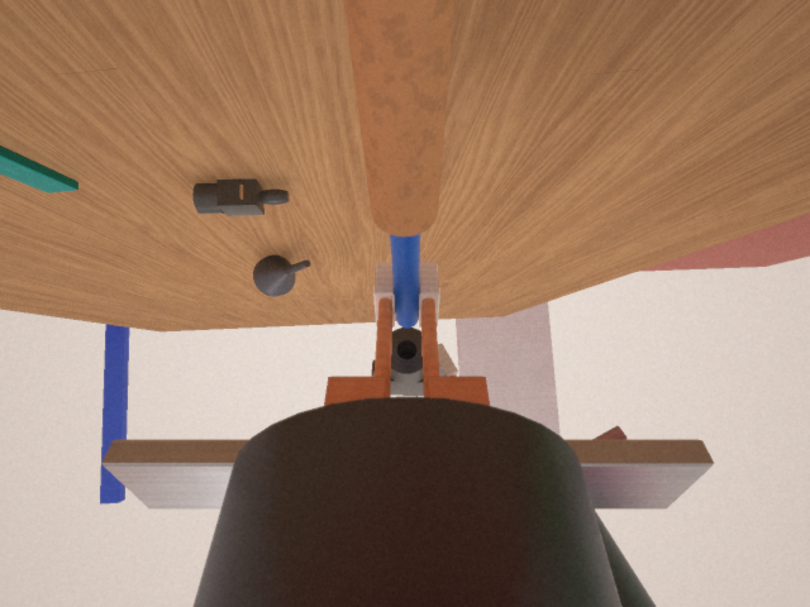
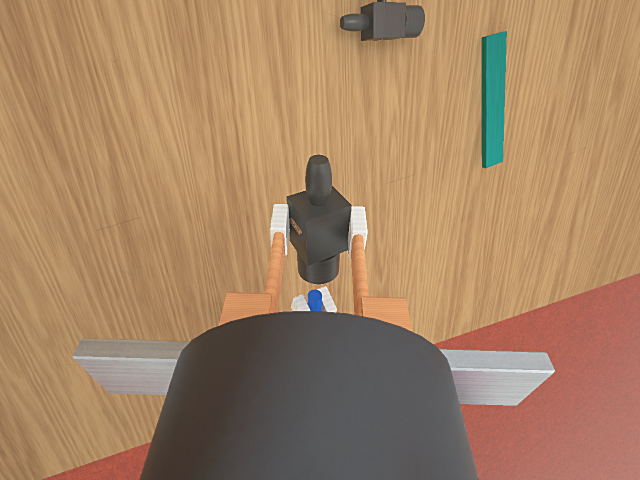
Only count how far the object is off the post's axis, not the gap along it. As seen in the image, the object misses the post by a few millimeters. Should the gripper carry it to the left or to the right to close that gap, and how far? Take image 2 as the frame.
To the left, 1.4 mm
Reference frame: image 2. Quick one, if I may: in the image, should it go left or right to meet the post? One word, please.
left
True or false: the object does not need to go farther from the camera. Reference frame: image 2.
False
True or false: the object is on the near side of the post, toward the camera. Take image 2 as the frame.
True
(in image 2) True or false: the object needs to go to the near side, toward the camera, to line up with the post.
False
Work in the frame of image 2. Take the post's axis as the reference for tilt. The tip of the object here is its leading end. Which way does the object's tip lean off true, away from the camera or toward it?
Toward
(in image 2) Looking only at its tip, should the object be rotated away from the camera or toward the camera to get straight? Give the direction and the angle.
Away from the camera, 2°
